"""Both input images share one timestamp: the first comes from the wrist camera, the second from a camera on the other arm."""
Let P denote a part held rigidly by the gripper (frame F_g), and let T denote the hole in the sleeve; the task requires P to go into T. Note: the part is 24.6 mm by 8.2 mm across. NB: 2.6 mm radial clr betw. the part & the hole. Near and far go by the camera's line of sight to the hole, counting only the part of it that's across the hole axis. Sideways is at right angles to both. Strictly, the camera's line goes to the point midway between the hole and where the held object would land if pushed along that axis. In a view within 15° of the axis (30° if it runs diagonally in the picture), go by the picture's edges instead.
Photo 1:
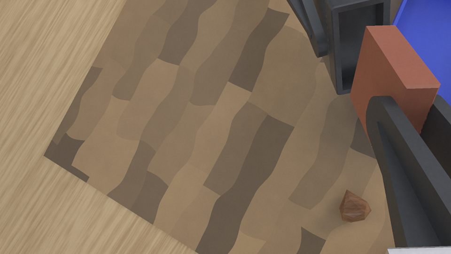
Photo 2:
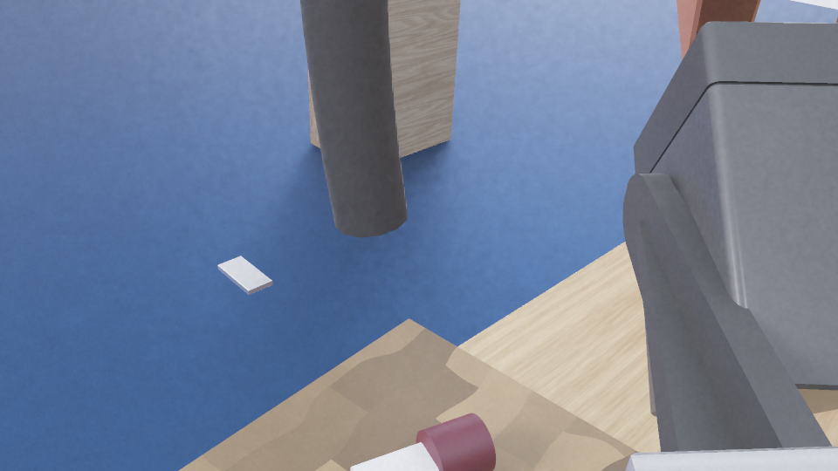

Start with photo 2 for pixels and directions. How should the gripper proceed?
Turn the part 12 deg counterclockwise, as seen from its tail end. Then guide it straight in.
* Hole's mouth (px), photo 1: [361, 50]
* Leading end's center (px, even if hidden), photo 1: [370, 62]
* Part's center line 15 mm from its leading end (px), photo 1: [386, 91]
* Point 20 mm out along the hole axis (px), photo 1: [381, 85]
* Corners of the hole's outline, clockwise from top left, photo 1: [338, 12], [383, 2], [381, 82], [342, 90]
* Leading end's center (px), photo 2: [722, 32]
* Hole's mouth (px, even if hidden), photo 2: [725, 94]
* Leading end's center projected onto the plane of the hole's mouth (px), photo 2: [729, 90]
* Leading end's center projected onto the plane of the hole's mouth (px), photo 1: [361, 46]
